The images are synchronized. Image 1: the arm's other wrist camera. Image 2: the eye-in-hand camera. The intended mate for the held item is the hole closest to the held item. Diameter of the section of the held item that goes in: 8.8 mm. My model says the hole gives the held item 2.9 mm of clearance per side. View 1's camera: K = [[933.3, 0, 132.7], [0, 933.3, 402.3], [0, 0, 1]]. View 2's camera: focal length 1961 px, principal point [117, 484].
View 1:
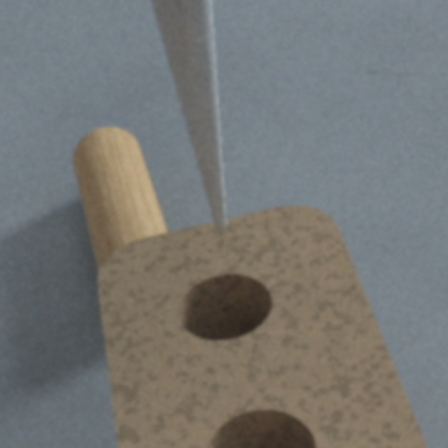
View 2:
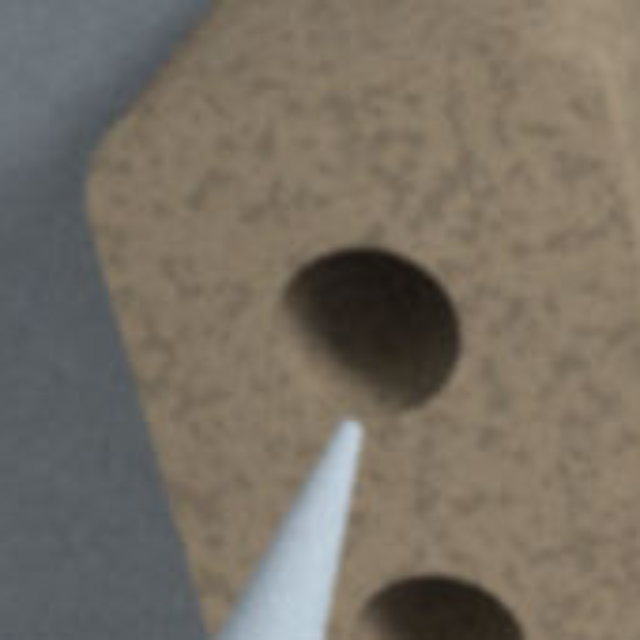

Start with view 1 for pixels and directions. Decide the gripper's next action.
It's lined up and straight, so slide it straight in.
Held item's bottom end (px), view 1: [220, 223]
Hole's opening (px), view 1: [224, 306]
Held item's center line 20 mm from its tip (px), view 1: [199, 100]
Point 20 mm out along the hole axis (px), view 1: [205, 204]
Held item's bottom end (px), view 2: [349, 431]
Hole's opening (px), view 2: [366, 334]
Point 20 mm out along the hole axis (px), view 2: [317, 459]
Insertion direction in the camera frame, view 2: [0.27, -0.49, 0.83]
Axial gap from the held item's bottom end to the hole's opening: 16.1 mm
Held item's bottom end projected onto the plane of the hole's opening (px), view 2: [385, 333]
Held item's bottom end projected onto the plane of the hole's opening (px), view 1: [234, 304]
